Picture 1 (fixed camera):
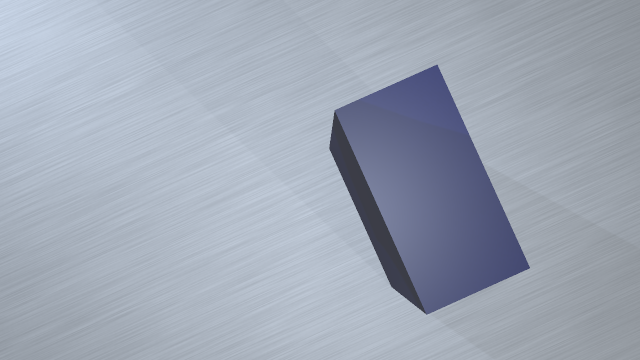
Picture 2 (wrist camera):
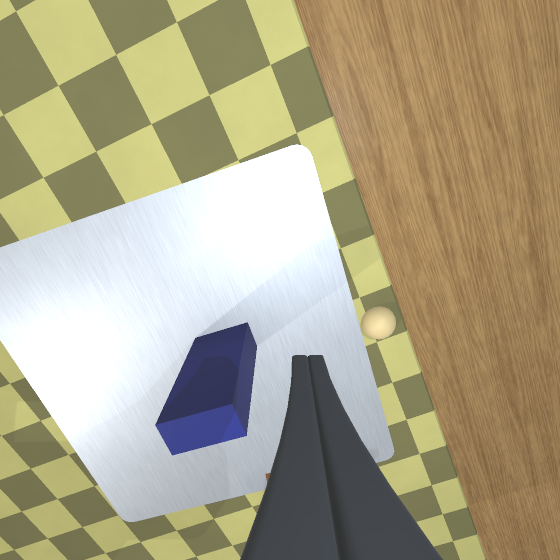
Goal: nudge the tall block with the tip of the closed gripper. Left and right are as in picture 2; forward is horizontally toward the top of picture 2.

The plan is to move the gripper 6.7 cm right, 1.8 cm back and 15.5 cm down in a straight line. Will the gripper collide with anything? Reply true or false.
false
